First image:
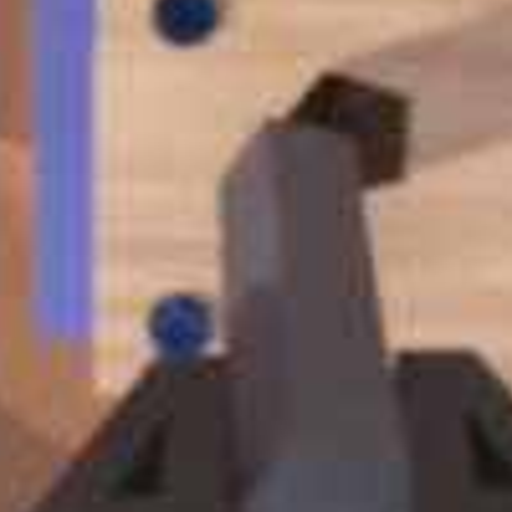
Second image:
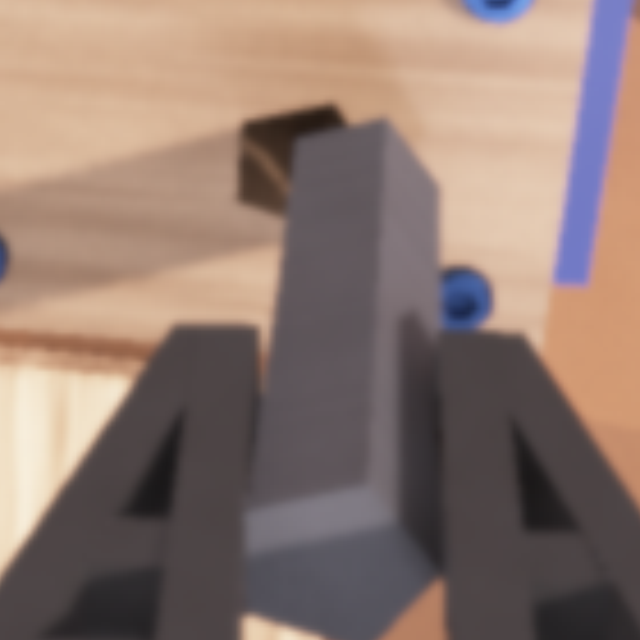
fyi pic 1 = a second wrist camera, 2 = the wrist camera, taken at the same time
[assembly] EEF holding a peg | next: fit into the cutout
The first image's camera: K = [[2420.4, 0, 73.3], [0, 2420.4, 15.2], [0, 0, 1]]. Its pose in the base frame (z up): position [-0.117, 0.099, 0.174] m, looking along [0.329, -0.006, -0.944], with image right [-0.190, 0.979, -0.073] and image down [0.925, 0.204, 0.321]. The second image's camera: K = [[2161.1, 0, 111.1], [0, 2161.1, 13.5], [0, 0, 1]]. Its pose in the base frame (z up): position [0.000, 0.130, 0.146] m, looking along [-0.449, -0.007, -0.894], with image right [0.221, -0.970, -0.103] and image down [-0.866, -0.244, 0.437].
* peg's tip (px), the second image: (360, 183)
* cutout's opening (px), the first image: (346, 137)
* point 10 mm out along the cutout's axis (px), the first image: (352, 200)
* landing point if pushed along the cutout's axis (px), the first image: (291, 156)
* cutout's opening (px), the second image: (303, 166)
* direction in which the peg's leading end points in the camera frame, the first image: [0.04, -0.37, 0.93]
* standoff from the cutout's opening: 3.8 mm
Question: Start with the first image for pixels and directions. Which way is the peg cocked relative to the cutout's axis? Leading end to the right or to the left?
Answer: left
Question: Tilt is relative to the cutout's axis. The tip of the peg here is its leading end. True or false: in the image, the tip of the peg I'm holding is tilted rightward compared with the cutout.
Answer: False
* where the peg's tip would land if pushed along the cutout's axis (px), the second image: (360, 151)
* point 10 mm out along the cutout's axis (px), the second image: (299, 255)
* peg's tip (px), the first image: (292, 180)
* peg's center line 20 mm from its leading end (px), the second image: (347, 365)
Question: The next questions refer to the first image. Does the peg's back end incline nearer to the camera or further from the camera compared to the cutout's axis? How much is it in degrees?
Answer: 3° further
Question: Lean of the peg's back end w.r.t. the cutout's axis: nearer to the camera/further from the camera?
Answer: further
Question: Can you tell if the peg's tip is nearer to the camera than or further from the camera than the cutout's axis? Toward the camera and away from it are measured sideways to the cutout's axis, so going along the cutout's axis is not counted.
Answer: further
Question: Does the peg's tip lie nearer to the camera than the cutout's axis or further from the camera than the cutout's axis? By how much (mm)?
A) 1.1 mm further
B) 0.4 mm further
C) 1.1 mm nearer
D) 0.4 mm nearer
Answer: A
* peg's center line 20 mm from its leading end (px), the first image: (310, 342)
